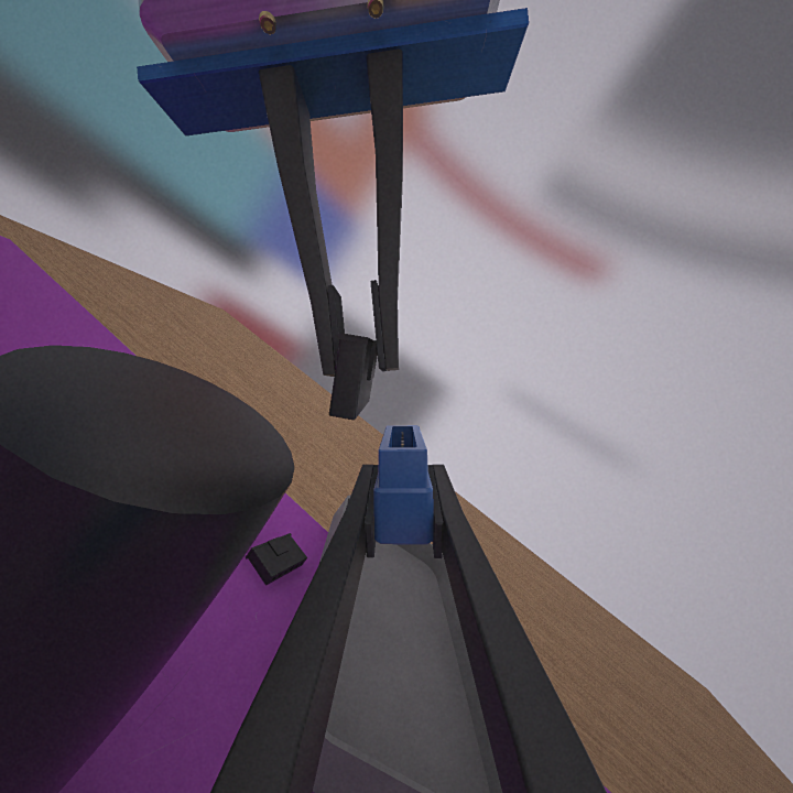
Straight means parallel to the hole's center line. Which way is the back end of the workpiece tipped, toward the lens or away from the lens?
Toward the lens
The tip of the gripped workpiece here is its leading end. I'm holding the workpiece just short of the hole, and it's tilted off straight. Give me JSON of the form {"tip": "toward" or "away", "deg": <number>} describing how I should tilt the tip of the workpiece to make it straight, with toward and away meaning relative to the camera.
{"tip": "toward", "deg": 5.3}
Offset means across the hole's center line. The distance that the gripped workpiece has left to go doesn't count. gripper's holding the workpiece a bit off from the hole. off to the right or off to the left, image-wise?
to the left
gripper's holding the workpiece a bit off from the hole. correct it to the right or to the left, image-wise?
to the right
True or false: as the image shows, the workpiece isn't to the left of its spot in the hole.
False
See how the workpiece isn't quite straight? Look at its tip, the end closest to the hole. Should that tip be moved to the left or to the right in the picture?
Right
